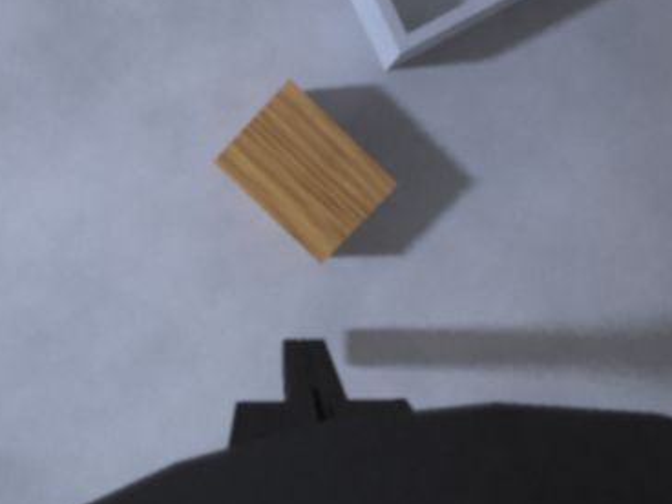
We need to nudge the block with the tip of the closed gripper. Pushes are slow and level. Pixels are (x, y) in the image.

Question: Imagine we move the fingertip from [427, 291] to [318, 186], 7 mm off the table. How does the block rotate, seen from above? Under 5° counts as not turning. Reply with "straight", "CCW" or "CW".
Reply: straight
